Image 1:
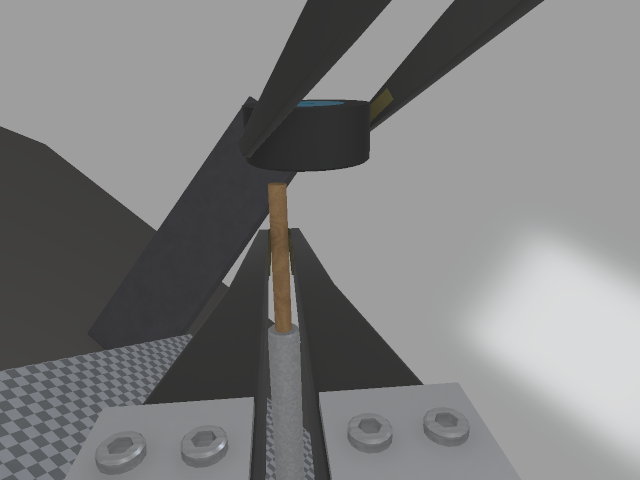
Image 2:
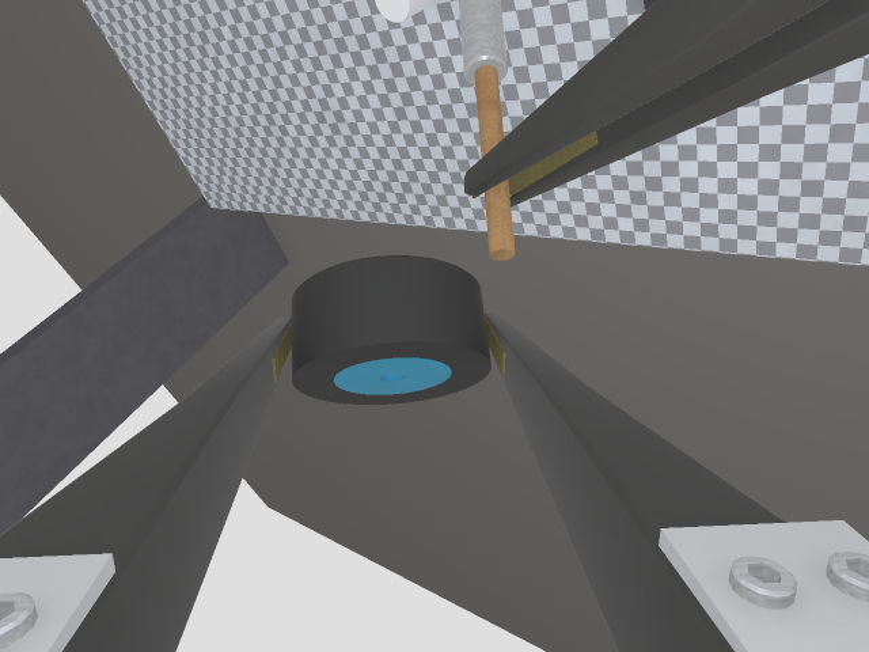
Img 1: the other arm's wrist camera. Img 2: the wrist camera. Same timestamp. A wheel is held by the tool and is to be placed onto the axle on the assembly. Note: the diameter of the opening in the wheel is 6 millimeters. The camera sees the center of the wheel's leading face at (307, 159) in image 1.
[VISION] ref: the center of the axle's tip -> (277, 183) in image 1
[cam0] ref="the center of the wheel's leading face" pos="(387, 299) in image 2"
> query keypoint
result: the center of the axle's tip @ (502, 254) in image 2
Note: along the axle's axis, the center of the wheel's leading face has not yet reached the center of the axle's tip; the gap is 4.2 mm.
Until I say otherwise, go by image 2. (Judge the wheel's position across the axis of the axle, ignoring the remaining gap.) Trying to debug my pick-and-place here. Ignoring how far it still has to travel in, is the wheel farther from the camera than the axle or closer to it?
Farther

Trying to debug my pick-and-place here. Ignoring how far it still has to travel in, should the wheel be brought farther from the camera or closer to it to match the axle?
Closer

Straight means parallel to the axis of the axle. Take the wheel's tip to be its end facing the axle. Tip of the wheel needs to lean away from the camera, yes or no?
No

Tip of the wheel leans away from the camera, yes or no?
Yes

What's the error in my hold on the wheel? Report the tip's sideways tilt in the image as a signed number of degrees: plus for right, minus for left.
-3°

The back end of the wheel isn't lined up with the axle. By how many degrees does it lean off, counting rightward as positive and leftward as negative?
+3°
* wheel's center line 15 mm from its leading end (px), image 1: (306, 117)
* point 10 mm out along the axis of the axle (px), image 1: (275, 151)
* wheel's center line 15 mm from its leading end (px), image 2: (391, 358)
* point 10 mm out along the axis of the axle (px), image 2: (506, 296)
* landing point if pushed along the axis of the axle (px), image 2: (387, 283)
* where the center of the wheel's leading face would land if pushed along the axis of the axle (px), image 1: (308, 170)
